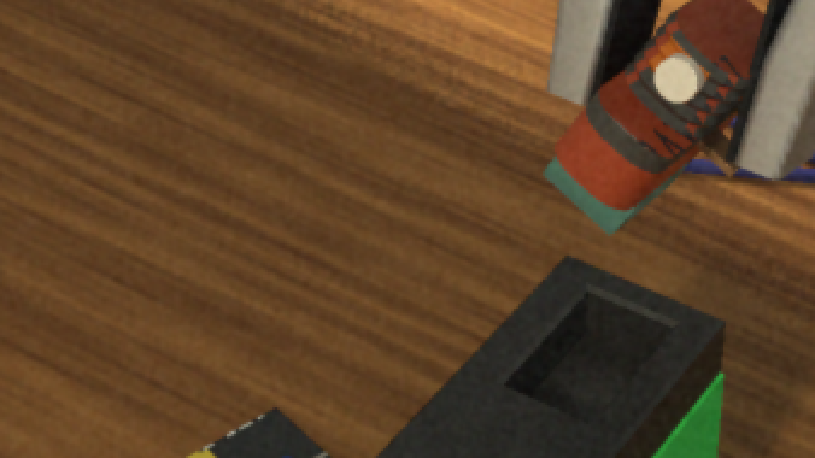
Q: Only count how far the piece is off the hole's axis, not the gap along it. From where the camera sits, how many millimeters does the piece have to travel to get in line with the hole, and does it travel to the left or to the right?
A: 2 mm, to the left

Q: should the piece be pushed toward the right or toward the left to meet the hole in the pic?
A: toward the left

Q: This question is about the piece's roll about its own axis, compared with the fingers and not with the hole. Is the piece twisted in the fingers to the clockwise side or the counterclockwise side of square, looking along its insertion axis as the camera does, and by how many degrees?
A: the counterclockwise side, 2.8 degrees

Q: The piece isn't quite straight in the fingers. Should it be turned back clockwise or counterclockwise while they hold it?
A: It should be turned back clockwise, 2.8 degrees.

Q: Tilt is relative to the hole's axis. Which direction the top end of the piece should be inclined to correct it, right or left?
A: It should be inclined to the left.

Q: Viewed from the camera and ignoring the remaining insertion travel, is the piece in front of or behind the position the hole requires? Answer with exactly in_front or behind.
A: behind

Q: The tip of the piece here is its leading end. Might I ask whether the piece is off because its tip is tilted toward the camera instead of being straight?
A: Yes
